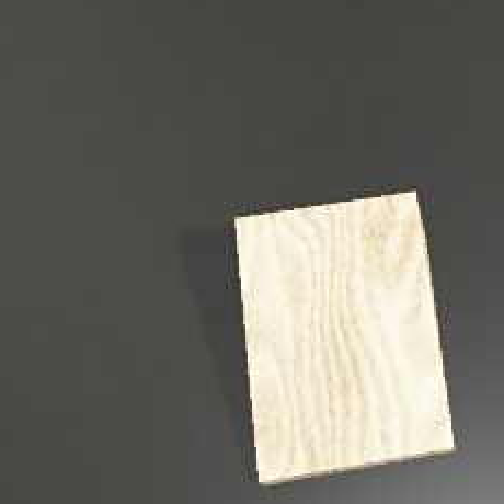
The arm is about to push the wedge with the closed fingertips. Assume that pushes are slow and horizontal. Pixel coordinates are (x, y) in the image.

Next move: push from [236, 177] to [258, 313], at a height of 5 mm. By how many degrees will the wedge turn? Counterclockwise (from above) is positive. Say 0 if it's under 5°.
25
